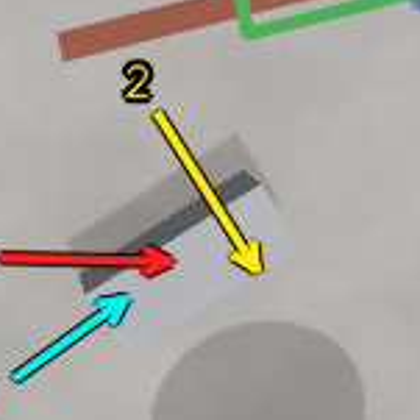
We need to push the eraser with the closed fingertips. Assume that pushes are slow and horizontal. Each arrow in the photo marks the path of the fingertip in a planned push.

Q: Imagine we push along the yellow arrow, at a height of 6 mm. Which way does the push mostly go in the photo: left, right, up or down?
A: down

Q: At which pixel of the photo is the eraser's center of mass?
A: [185, 261]

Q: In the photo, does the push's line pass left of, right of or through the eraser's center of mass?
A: Right of it

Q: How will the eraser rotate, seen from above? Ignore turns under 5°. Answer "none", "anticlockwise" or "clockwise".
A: clockwise
